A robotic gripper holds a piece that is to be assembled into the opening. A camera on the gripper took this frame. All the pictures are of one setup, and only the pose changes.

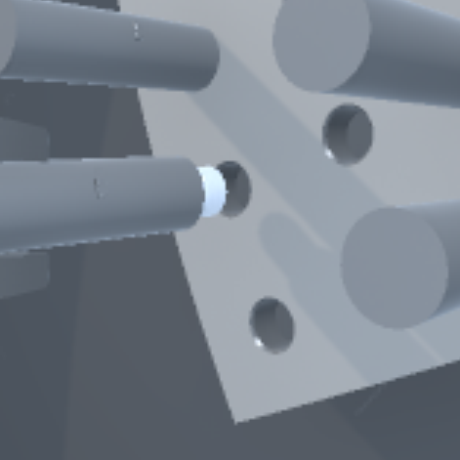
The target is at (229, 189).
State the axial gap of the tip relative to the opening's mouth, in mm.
6.8

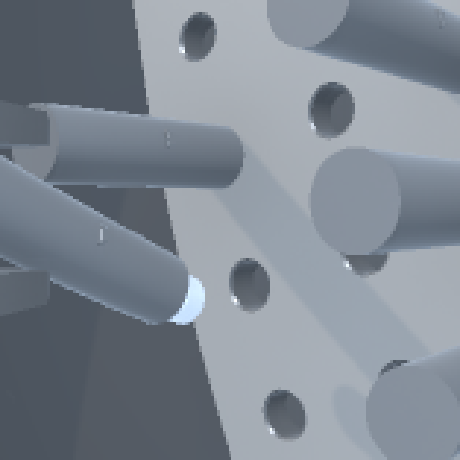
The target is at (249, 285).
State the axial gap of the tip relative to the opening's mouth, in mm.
17.1

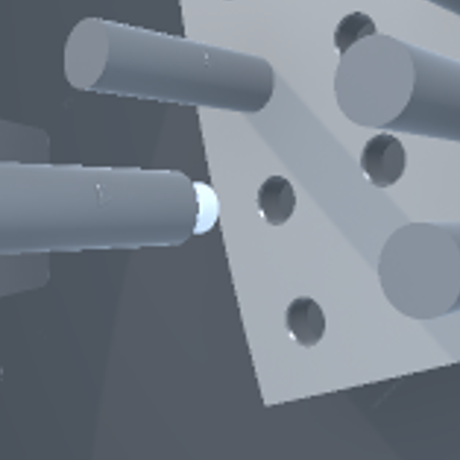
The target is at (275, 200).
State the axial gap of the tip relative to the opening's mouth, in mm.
27.5

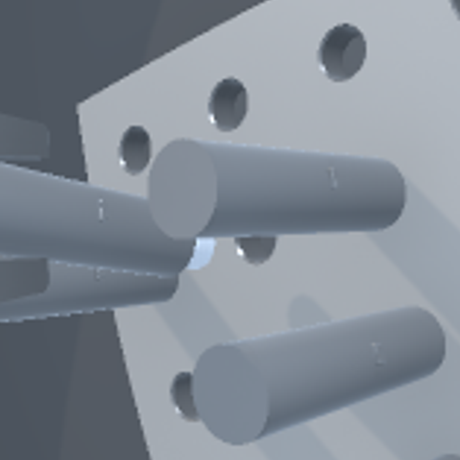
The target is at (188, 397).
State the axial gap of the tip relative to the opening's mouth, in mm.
11.2

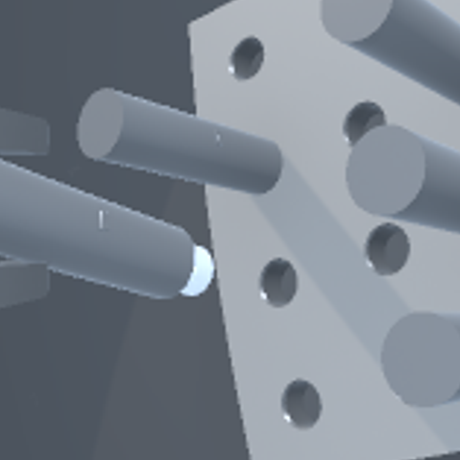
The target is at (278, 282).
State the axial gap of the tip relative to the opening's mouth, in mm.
29.7

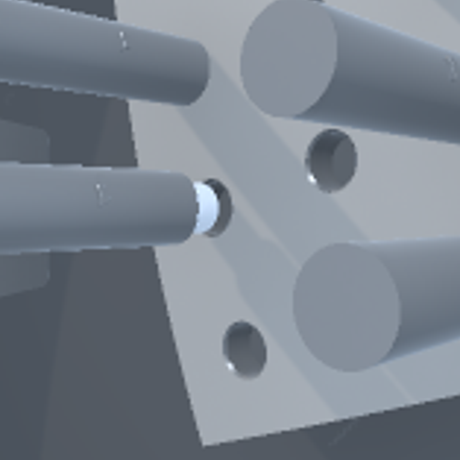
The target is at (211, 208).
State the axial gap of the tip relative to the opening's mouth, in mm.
2.4

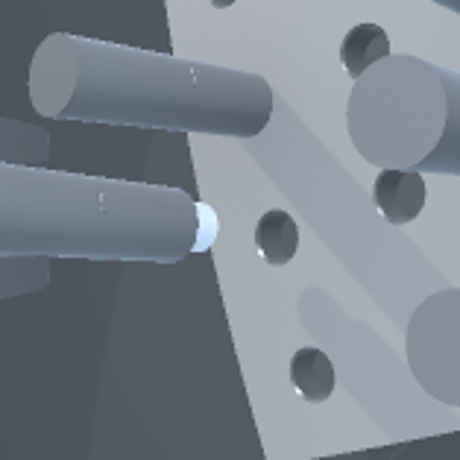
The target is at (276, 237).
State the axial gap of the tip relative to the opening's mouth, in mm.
11.9

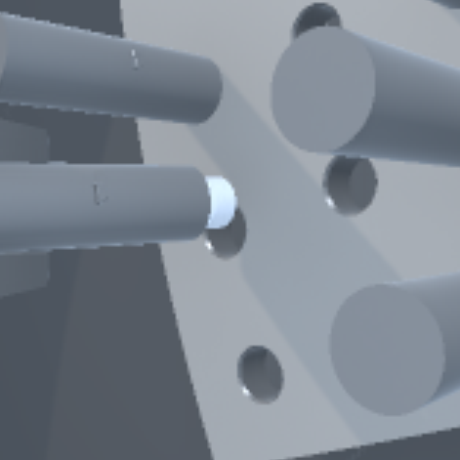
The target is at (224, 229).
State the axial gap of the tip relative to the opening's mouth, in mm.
1.9
